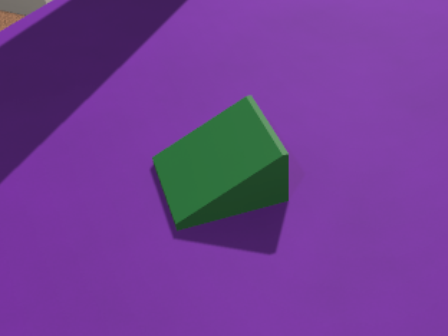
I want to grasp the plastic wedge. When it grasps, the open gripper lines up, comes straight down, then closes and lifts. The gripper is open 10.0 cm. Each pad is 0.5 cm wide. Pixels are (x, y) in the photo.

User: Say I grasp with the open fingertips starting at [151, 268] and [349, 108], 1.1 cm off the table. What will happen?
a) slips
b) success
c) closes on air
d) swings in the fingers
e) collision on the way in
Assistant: a
